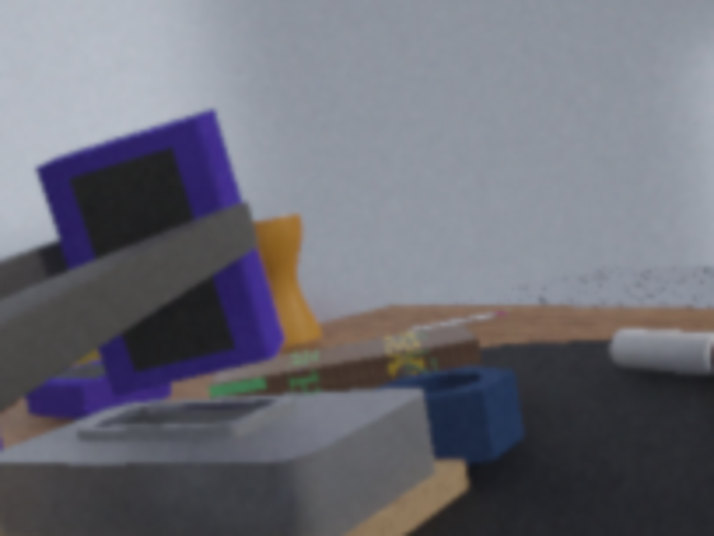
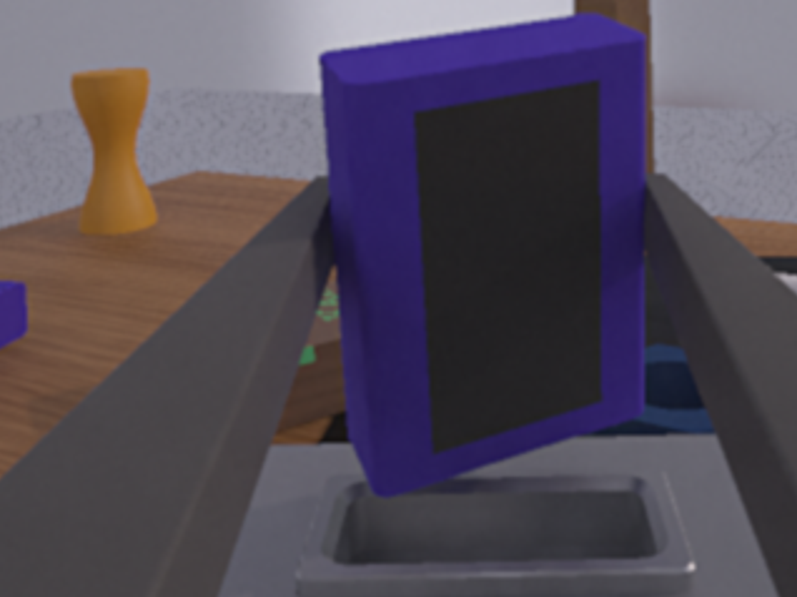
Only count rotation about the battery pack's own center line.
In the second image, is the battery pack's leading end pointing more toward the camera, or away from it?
Away

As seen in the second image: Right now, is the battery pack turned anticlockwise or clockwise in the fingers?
Anticlockwise

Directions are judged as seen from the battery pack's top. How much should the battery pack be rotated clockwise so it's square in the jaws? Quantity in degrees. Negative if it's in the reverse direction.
22.9

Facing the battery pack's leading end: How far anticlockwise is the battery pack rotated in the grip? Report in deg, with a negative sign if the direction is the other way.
-22.9

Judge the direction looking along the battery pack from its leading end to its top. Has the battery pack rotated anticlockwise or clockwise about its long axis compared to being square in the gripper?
Clockwise
